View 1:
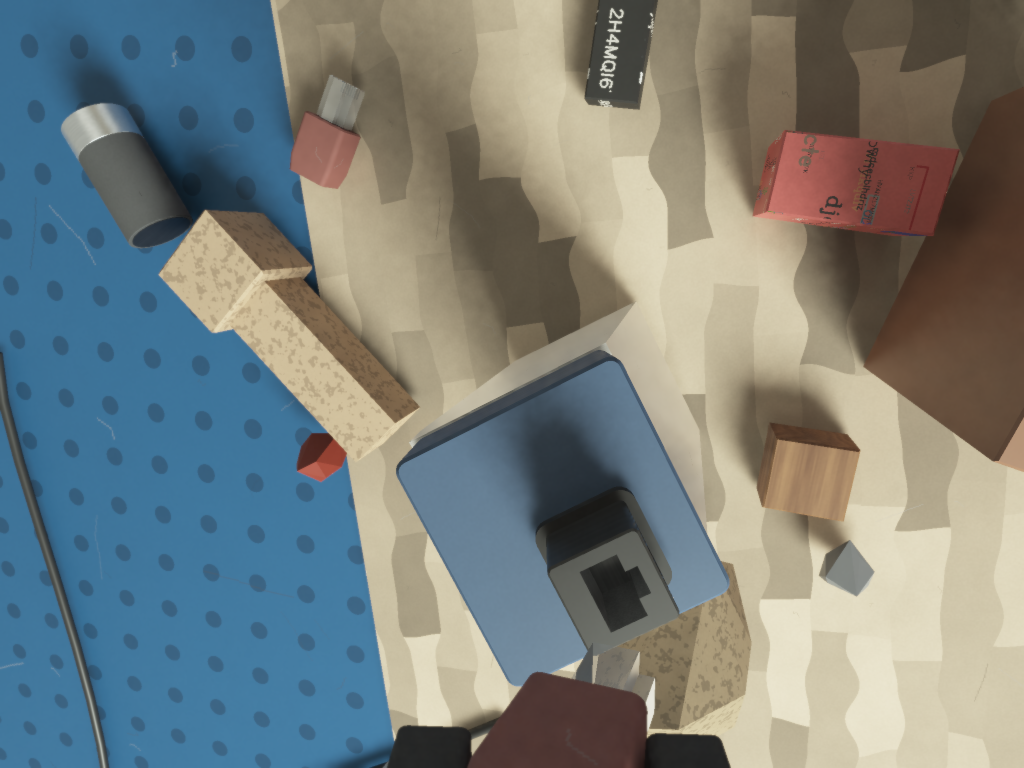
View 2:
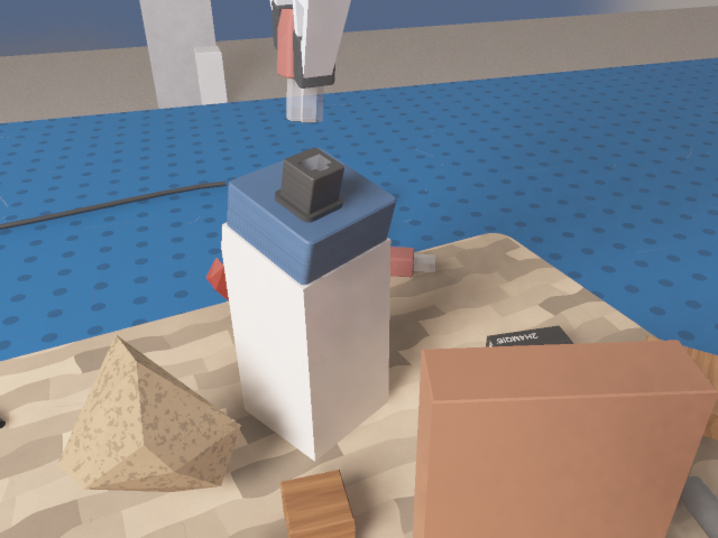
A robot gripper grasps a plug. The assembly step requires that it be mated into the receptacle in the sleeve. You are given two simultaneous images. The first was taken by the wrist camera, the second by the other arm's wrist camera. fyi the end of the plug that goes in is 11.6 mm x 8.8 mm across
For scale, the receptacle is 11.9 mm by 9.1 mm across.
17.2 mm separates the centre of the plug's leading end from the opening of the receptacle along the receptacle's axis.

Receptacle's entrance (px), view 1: (613, 593)
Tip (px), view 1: (615, 685)
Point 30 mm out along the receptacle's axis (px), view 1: (643, 703)
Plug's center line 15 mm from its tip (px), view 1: (585, 749)
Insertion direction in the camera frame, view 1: [0.03, -0.12, 0.99]
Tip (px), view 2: (304, 120)
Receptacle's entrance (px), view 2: (314, 162)
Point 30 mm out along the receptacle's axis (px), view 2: (325, 89)
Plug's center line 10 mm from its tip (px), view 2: (305, 91)
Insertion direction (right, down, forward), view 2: [-0.17, 0.75, 0.65]
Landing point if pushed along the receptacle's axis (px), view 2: (299, 160)
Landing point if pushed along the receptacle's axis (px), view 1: (603, 625)
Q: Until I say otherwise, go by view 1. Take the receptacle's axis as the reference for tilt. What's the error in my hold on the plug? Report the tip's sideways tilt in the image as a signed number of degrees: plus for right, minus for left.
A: 20°
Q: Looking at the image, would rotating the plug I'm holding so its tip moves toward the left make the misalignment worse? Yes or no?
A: No
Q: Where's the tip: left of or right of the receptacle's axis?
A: Left
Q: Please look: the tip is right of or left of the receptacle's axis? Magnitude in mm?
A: Left, 3.0 mm
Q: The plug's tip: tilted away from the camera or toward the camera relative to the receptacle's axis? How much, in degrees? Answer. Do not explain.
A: Away, 7°
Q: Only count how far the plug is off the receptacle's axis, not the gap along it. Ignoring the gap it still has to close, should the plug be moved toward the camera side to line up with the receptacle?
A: Yes
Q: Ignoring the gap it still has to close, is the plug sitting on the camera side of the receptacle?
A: No
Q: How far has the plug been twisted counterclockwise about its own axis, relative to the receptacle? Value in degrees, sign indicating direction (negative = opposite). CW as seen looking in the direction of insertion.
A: -27
